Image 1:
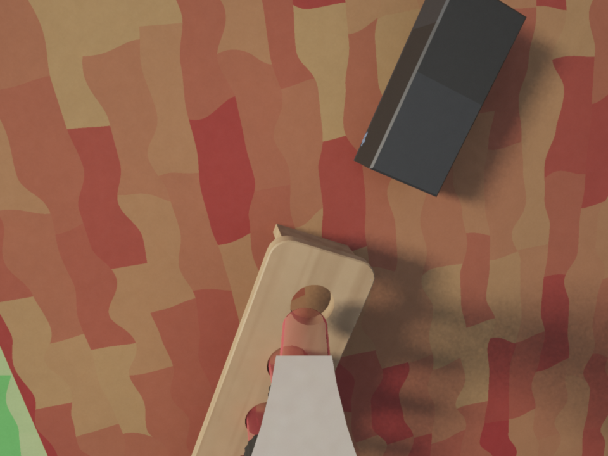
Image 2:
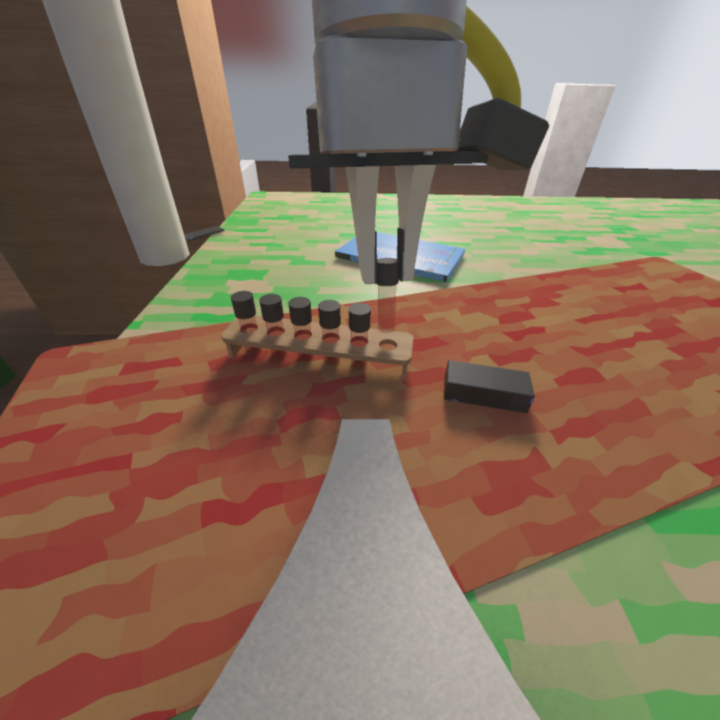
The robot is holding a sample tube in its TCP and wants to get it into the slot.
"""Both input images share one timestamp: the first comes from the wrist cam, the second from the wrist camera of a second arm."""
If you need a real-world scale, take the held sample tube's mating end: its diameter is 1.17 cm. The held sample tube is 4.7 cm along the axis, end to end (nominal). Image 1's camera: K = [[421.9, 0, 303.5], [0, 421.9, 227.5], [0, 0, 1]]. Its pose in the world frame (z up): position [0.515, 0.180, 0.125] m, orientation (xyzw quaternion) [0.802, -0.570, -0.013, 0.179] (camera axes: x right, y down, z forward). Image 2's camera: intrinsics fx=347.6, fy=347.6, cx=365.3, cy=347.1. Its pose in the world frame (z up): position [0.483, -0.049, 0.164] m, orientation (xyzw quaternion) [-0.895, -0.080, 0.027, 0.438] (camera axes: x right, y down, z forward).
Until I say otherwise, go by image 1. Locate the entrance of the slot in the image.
(312, 305)
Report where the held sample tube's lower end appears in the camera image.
(304, 325)
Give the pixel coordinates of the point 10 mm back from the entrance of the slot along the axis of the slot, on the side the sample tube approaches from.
(320, 323)
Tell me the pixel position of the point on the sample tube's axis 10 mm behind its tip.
(305, 348)
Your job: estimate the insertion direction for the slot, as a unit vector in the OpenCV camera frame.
[-0.18, -0.30, 0.94]
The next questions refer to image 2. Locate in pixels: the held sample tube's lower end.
(386, 329)
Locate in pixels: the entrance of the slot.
(388, 344)
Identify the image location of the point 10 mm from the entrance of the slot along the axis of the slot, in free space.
(389, 332)
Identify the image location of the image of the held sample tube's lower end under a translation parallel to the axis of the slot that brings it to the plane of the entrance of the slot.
(386, 341)
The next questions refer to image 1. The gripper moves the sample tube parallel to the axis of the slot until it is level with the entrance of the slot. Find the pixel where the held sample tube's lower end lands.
(298, 308)
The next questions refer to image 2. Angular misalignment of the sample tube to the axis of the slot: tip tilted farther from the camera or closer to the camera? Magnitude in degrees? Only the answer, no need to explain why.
10.0° closer
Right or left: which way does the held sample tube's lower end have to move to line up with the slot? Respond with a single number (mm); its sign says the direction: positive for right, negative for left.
+1.6
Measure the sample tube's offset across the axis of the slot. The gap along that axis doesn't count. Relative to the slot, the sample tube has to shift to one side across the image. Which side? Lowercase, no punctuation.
right
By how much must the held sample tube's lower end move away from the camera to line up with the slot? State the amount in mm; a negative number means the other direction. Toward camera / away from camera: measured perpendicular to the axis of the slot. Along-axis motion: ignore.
-3.7
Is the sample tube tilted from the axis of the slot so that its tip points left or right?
Right
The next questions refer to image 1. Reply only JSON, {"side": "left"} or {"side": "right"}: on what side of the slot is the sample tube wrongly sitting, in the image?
{"side": "left"}
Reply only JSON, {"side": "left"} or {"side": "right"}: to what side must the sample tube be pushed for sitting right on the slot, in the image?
{"side": "right"}
